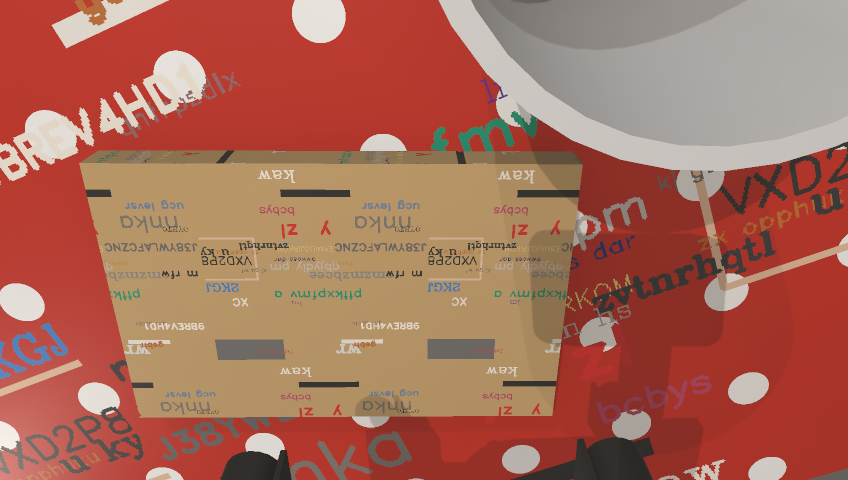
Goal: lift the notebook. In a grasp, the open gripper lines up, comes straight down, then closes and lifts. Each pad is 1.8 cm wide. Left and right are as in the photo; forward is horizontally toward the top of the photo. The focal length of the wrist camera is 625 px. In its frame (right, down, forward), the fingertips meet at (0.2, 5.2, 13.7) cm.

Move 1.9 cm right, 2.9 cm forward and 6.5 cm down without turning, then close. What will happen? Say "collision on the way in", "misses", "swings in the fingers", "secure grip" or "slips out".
misses

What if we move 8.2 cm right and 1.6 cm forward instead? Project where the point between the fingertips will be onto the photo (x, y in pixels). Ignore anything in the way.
(821, 411)

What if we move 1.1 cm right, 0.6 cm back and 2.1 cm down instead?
(475, 426)

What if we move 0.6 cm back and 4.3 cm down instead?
(428, 374)
